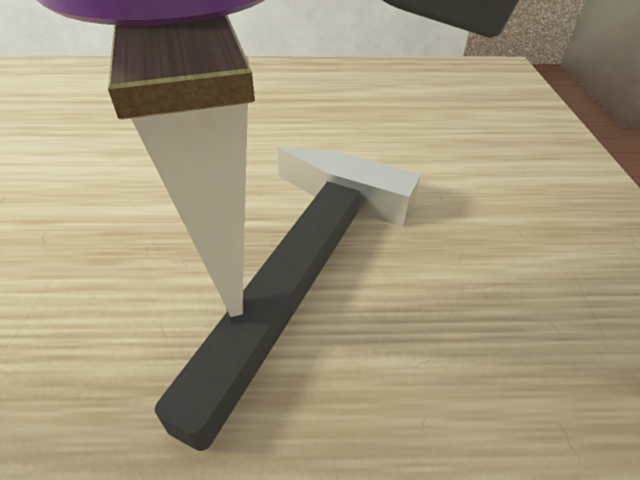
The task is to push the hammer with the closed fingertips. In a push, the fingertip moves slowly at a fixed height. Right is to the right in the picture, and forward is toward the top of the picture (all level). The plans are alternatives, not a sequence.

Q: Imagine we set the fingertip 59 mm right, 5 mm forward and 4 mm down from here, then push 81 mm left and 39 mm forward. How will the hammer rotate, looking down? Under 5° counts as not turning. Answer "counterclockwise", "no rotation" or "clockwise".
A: clockwise

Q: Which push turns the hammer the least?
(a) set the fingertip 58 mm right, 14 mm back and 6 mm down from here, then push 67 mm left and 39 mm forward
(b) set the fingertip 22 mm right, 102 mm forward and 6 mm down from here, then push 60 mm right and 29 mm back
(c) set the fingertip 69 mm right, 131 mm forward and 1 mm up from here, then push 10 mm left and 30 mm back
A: (c)

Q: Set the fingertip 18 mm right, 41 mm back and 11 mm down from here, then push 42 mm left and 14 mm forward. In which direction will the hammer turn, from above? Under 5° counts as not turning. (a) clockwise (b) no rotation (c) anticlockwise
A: a

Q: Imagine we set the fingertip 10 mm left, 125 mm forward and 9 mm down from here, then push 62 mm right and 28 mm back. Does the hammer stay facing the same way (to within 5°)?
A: No.

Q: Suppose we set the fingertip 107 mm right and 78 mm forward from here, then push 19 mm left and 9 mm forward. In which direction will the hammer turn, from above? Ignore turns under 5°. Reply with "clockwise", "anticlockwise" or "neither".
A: neither
